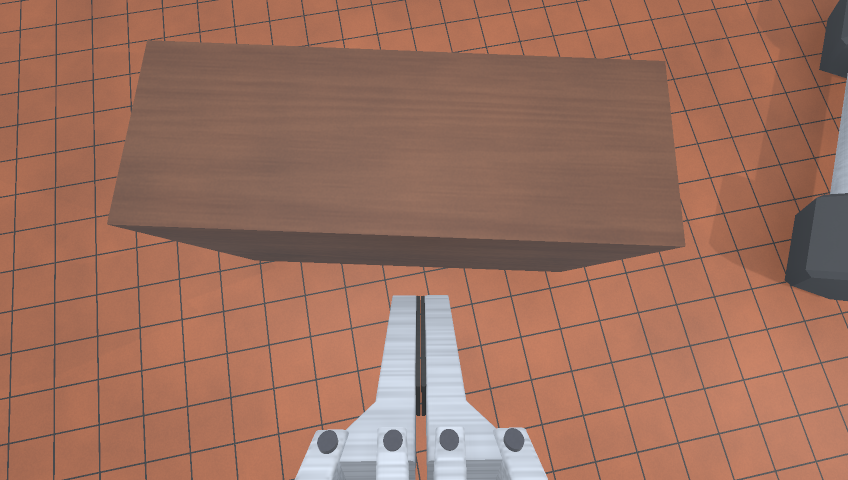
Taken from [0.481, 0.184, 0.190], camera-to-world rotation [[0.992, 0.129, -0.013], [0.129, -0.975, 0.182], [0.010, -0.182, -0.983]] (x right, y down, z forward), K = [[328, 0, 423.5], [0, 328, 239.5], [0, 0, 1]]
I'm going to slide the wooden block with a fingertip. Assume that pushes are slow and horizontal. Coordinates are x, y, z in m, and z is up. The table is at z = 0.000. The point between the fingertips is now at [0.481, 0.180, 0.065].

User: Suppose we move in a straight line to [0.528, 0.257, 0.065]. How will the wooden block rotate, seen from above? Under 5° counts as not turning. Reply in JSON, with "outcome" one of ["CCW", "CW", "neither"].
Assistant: {"outcome": "CCW"}

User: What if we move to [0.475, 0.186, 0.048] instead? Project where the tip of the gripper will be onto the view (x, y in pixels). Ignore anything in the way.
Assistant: [407, 294]

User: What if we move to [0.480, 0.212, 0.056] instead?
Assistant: [427, 233]

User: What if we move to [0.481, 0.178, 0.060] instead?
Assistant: [419, 315]

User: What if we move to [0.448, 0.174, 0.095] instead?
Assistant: [302, 322]

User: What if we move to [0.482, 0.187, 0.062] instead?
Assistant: [424, 293]

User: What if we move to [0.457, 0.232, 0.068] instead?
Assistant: [377, 170]

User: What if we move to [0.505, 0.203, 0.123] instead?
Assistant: [544, 226]
